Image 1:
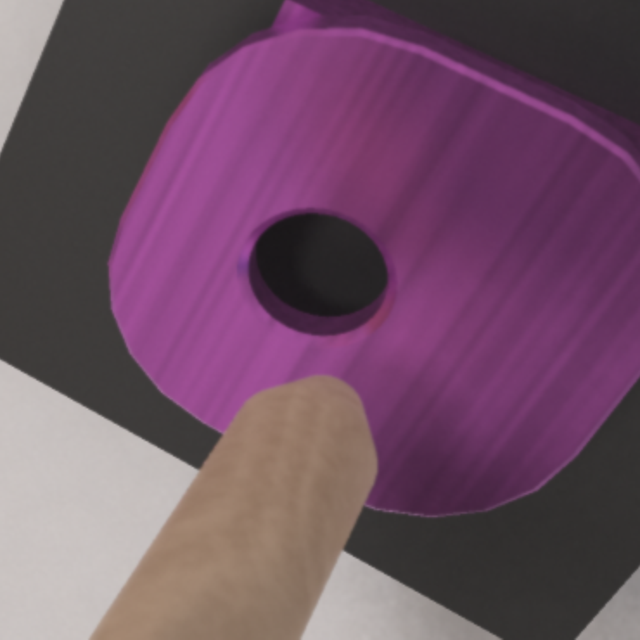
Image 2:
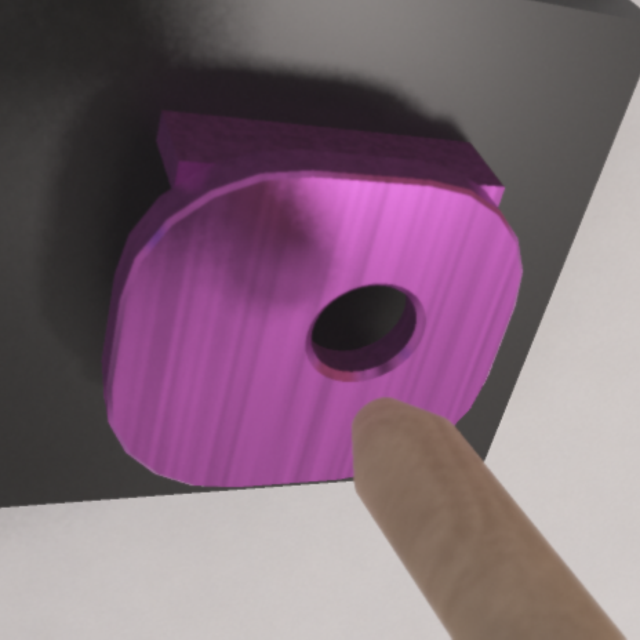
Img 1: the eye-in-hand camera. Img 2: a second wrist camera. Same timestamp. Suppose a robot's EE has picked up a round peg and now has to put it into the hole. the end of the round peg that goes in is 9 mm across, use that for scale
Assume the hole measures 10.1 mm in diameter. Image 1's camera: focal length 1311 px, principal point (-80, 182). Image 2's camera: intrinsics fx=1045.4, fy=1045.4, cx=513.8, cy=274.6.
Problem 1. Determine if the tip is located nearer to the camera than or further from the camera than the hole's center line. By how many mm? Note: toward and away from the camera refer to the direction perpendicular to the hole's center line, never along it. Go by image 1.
2 mm further
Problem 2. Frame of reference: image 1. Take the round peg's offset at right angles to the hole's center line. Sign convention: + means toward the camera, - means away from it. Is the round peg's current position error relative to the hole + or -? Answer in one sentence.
The error is -.
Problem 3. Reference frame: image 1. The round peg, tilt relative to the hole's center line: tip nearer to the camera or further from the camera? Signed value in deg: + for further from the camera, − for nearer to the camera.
-4
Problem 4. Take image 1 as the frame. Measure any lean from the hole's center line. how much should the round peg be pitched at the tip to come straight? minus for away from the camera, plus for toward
-4°
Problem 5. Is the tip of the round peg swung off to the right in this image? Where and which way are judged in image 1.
Yes.
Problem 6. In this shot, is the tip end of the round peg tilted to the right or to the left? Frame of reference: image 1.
It's tilted to the right.
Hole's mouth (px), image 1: (315, 279)
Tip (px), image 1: (328, 405)
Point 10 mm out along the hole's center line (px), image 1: (293, 342)
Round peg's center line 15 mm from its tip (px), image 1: (252, 540)
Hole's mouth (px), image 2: (367, 334)
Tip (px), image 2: (377, 420)
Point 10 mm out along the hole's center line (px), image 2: (402, 406)
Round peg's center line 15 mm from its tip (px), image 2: (469, 546)
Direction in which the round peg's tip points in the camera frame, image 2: [-0.52, -0.50, 0.69]
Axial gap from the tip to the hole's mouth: 13 mm
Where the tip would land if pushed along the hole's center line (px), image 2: (333, 322)
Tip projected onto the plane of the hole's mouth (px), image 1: (352, 316)
